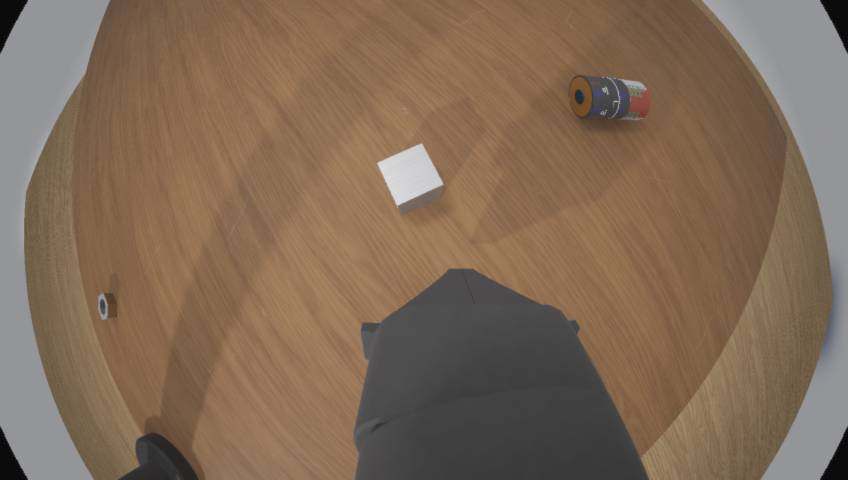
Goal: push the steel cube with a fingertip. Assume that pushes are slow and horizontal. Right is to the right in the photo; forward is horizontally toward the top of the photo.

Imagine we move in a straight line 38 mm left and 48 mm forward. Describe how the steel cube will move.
It slides, and turns clockwise by about 40° (seen from above).

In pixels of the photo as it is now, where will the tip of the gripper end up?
(394, 189)
